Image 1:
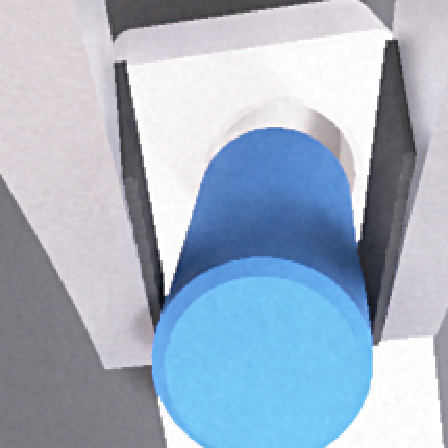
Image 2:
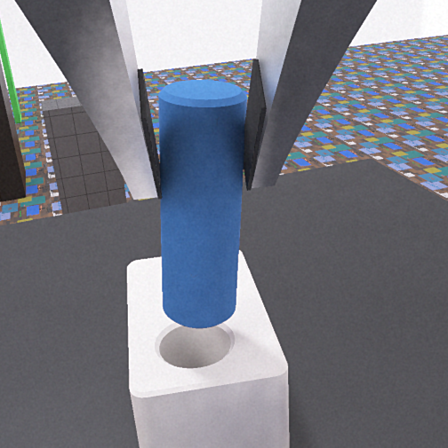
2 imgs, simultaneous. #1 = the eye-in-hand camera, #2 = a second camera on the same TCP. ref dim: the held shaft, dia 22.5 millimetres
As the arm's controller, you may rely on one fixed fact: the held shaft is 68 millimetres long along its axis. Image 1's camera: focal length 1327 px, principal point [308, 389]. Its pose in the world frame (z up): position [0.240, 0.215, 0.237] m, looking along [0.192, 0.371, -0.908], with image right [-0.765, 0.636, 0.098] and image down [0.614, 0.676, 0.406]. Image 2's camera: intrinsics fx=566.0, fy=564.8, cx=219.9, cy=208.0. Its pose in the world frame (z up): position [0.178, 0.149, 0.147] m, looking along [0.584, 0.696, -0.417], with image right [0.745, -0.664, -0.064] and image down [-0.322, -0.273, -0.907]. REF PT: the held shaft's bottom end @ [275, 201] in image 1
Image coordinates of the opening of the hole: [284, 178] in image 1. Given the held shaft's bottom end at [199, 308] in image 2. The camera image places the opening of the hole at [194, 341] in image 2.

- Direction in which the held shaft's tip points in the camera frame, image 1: [0.00, -0.38, 0.93]
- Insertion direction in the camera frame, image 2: [0.06, 0.91, 0.42]
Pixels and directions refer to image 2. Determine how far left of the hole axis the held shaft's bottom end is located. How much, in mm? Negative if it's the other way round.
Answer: -2.4
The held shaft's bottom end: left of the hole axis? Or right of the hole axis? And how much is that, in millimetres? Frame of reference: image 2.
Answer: Right, 2.4 mm
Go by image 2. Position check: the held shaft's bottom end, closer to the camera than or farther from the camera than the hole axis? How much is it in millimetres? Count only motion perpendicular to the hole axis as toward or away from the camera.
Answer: Farther, 0.1 mm
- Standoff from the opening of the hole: 12.1 mm
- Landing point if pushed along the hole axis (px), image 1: [269, 179]
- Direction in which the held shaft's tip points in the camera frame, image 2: [-0.03, 0.90, 0.44]
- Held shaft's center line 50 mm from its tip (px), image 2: [201, 155]
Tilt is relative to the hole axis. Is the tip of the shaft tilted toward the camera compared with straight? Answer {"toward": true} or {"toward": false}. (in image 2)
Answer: {"toward": false}
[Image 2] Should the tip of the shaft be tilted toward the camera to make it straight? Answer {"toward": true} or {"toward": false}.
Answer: {"toward": true}
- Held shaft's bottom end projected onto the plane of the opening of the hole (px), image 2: [202, 340]
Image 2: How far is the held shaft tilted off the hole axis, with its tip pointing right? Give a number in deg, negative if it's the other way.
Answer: -5
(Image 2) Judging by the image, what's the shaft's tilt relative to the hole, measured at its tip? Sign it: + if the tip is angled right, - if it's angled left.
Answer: -5°
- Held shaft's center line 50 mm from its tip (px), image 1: [266, 311]
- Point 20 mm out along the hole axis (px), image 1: [296, 214]
